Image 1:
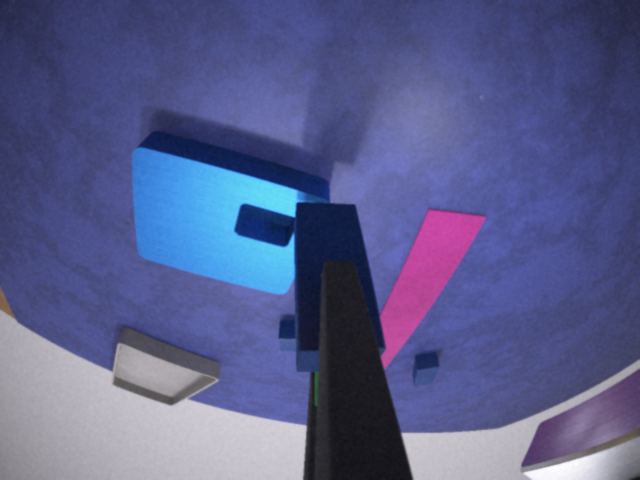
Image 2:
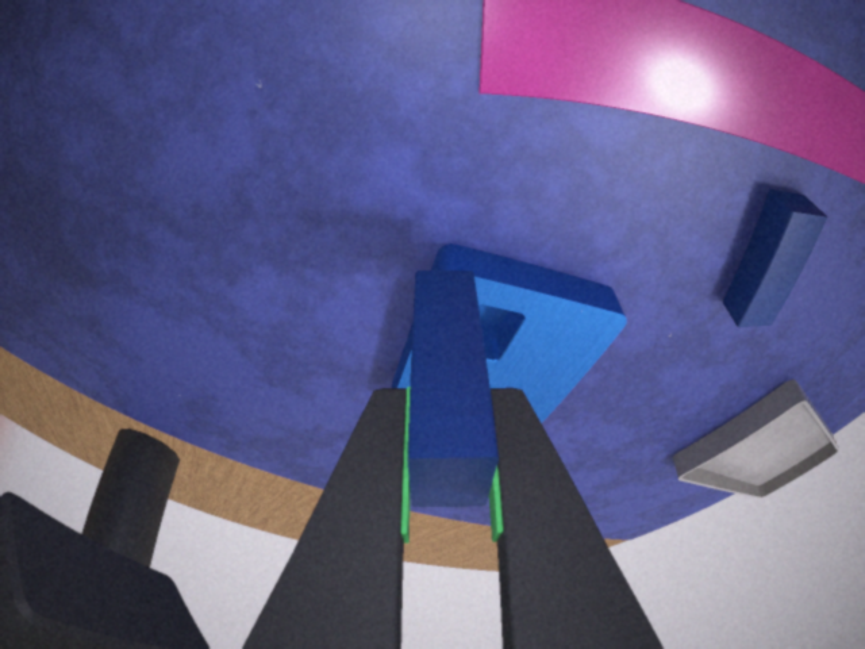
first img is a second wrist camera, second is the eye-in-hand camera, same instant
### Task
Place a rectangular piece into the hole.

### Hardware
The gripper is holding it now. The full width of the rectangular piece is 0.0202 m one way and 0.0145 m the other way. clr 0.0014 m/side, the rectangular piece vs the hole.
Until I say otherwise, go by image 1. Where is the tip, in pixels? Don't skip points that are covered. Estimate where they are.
(324, 219)
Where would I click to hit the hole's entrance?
(265, 226)
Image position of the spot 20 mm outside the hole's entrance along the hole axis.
(258, 265)
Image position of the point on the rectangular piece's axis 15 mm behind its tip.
(327, 251)
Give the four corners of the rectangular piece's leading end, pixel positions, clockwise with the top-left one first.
(295, 201), (356, 204), (349, 234), (293, 233)
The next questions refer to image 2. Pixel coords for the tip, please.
(444, 302)
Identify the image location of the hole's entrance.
(487, 334)
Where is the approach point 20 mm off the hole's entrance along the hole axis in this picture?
(492, 386)
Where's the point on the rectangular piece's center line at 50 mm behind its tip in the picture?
(450, 481)
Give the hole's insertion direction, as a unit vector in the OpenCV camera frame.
[0.01, -0.71, 0.70]
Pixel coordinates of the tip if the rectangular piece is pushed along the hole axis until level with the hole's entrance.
(443, 280)
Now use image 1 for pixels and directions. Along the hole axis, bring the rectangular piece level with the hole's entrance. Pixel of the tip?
(323, 202)
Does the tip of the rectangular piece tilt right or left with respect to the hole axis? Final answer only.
Left
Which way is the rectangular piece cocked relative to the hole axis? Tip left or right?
Left
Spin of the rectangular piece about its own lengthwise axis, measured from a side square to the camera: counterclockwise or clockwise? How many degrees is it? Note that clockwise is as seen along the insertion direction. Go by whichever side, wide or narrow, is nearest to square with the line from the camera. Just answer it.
Clockwise, 11 degrees
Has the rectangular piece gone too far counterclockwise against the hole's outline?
Yes
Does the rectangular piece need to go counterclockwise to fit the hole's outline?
No
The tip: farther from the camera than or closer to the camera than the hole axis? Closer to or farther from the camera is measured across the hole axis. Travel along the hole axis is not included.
Closer
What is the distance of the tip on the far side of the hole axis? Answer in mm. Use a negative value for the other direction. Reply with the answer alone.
-14.8
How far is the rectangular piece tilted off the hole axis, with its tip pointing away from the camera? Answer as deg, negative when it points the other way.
-1
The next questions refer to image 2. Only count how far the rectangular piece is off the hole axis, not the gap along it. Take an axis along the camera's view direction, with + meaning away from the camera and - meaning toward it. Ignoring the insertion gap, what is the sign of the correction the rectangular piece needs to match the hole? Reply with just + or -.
+
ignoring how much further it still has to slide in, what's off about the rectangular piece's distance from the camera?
it's too close
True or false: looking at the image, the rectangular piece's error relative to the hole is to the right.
False
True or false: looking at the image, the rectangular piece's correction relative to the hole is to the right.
True
